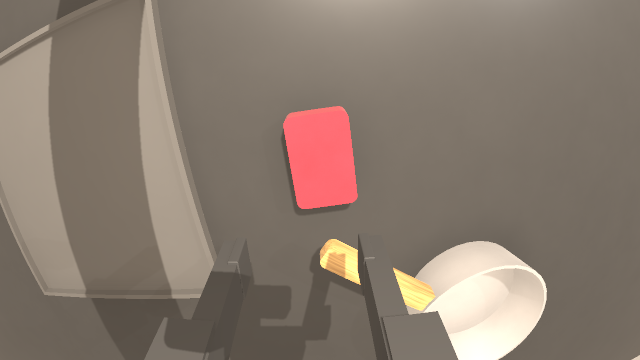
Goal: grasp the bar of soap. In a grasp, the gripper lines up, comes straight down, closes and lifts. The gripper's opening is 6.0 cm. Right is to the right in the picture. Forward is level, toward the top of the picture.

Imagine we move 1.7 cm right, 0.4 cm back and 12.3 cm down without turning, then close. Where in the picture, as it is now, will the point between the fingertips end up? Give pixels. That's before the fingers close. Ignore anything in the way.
[325, 179]

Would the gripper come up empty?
No.
